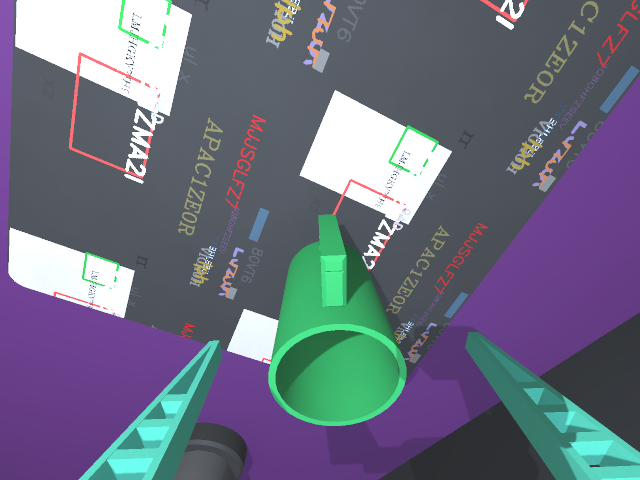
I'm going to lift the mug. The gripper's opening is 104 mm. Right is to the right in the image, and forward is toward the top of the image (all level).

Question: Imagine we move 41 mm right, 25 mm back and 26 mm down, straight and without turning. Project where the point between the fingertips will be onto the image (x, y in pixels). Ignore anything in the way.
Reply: (411, 343)

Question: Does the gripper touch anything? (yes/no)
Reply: yes

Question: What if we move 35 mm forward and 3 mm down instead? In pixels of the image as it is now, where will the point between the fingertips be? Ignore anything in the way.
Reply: (346, 267)

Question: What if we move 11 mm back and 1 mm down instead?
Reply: (343, 361)
